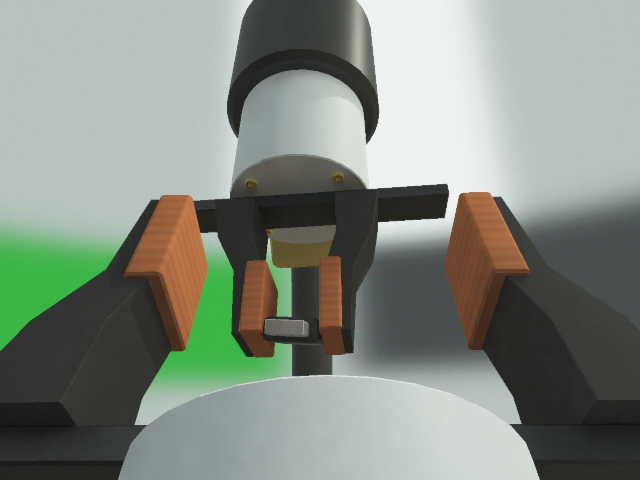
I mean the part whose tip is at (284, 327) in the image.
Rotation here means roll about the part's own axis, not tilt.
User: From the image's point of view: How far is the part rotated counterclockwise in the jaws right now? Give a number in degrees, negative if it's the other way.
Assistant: -5
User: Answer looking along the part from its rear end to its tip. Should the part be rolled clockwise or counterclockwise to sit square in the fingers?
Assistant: clockwise
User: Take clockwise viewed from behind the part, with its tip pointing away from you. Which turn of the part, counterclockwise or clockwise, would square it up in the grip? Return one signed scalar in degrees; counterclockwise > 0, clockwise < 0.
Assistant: -5
